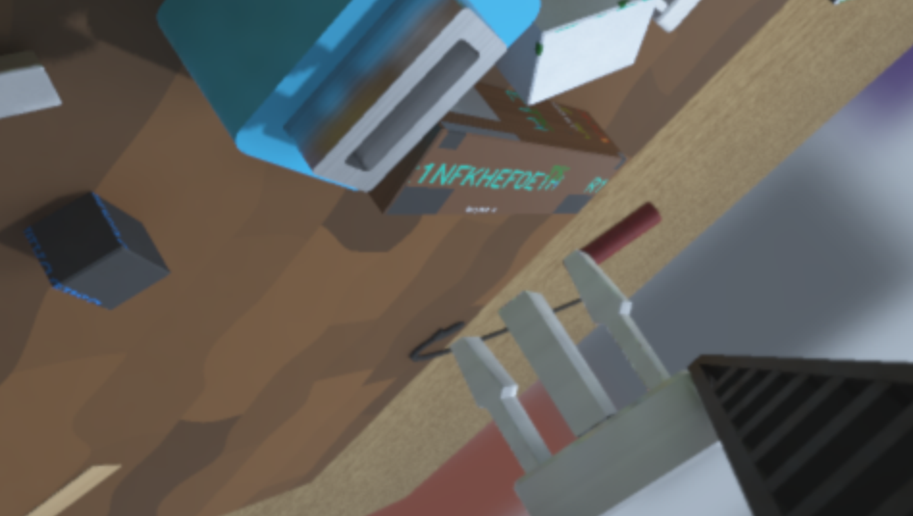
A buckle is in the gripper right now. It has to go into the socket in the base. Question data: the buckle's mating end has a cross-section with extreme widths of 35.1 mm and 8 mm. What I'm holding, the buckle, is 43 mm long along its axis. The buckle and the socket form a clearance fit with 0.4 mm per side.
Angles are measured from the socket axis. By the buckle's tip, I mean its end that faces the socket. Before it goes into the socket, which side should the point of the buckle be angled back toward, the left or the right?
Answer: It should be angled back toward the left.
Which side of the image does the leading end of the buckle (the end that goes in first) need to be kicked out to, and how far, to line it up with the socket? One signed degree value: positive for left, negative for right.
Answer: 3°
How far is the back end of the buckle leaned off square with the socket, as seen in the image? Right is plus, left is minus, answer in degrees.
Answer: -3°
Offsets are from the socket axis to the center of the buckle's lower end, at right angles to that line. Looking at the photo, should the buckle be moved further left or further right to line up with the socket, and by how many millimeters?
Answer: Further right, 6 mm
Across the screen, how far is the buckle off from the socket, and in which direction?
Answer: 6 mm to the left
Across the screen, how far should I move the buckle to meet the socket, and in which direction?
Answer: 6 mm to the right
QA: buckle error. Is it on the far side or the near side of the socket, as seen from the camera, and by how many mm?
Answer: Far side, 2 mm
